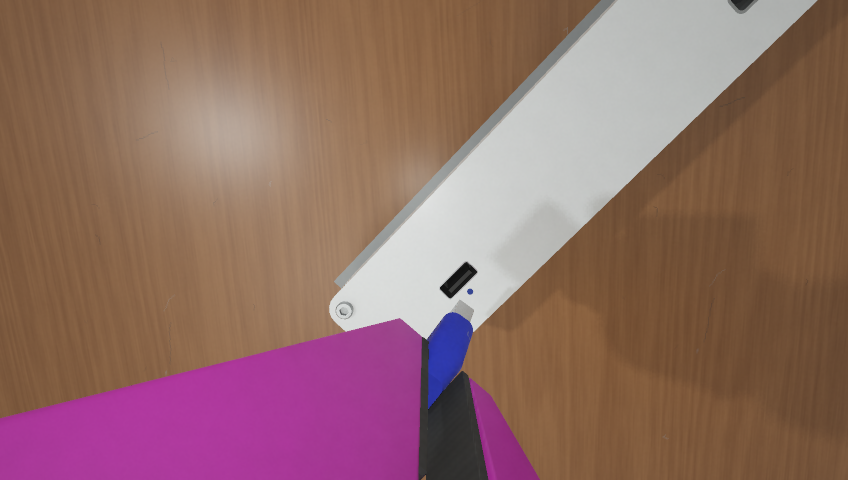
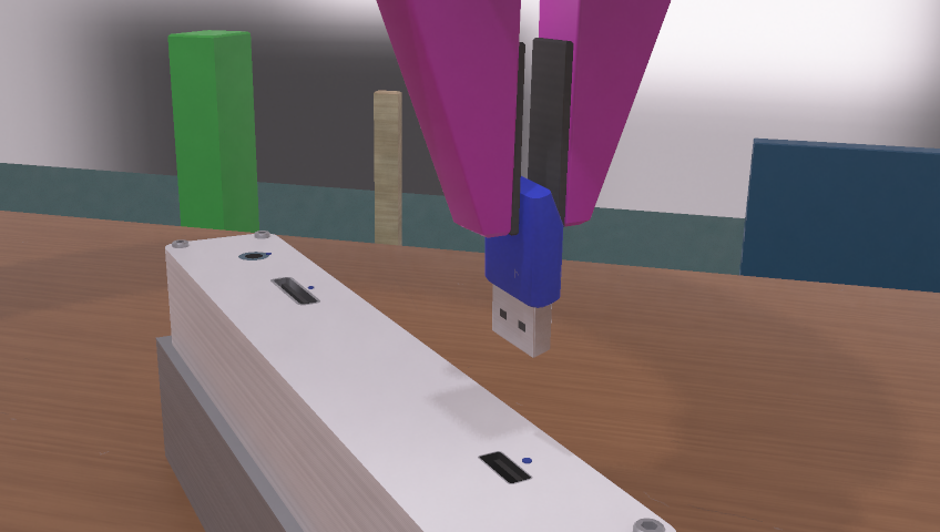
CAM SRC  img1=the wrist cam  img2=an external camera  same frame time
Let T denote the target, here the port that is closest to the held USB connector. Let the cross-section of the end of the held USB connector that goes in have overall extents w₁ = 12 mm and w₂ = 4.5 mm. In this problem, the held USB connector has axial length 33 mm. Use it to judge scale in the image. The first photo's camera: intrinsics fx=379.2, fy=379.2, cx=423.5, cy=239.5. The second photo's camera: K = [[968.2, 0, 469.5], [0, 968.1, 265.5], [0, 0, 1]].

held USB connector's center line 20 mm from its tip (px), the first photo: (435, 361)
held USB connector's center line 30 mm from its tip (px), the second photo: (523, 200)
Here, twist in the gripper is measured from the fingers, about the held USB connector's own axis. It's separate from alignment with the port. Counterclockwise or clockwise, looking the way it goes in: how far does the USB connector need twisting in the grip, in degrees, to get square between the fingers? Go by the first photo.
clockwise, 9 degrees
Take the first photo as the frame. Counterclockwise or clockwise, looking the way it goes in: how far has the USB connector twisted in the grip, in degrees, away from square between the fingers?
counterclockwise, 9 degrees
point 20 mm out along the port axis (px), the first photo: (463, 298)
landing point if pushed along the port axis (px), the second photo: (515, 477)
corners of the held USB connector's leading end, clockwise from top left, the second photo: (491, 331), (509, 322), (550, 350), (533, 359)
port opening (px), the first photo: (458, 280)
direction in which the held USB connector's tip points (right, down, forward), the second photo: [0.01, 0.86, 0.51]
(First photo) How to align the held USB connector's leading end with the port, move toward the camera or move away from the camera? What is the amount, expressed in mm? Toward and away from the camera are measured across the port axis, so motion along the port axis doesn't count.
toward, 2 mm
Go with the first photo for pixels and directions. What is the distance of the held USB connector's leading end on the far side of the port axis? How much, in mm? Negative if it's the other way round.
+2
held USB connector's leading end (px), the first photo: (453, 322)
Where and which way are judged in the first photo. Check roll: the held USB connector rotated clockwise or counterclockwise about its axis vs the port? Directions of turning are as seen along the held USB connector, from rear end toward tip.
counterclockwise
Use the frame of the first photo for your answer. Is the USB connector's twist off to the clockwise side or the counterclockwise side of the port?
counterclockwise
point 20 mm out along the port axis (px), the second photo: (507, 377)
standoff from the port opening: 29 mm
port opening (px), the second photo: (504, 467)
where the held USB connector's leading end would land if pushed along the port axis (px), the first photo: (448, 289)
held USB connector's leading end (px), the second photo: (520, 340)
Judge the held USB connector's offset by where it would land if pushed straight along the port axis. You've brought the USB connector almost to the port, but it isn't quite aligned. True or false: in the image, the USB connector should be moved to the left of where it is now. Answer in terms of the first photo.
False
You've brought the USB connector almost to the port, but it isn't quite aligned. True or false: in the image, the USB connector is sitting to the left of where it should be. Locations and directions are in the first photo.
True
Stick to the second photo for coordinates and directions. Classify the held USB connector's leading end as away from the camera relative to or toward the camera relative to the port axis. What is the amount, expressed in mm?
toward, 4 mm
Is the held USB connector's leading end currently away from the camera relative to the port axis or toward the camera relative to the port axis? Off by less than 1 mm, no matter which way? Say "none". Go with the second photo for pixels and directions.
toward
